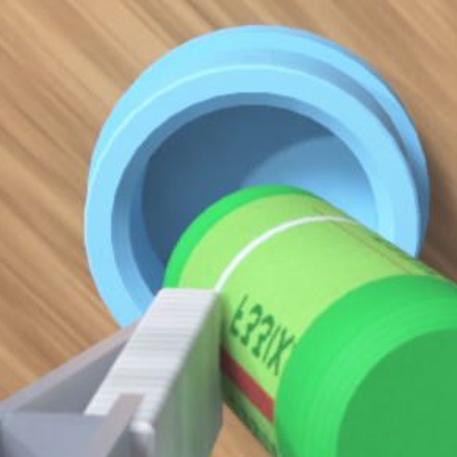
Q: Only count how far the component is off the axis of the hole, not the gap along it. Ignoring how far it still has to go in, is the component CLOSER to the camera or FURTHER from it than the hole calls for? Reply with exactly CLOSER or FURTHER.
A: CLOSER
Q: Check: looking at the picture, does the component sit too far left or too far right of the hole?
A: Too far right
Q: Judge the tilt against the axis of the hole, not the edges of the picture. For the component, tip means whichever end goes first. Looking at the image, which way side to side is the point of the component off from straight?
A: Left
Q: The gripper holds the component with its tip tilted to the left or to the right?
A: The tip is tilted to the left.
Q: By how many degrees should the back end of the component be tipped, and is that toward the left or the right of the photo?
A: 23°, toward the left.
